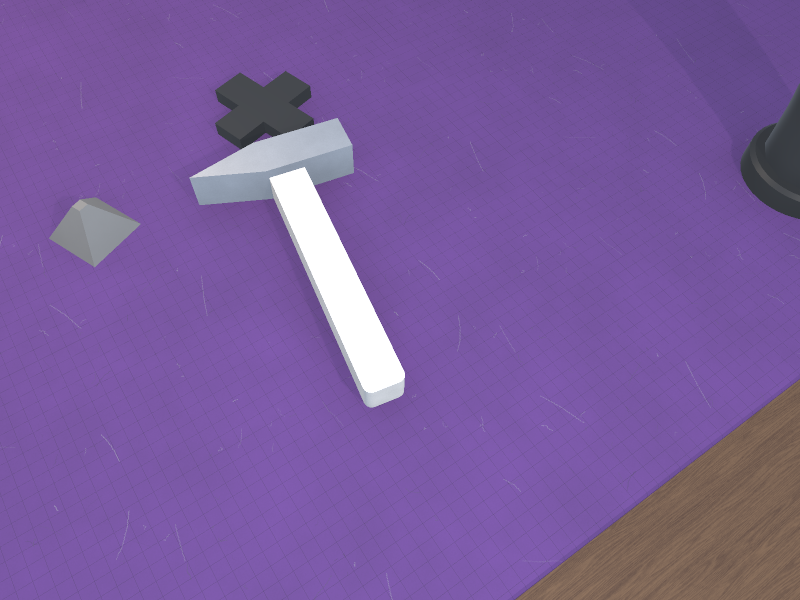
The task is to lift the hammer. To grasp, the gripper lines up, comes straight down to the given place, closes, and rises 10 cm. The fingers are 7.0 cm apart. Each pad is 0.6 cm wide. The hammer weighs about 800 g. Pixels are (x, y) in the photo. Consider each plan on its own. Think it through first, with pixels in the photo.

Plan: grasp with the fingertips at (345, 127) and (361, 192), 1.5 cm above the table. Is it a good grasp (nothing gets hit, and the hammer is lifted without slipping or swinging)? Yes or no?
Way in: clear.
The fingers overlap it by 1.6 cm from their tips.
They meet a corner or a slope.
That's too steep for friction to hold.
Answer: No

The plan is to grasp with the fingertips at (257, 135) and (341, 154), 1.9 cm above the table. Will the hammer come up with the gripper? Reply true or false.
Way in: a finger hits the hammer at (340, 146).
Answer: false
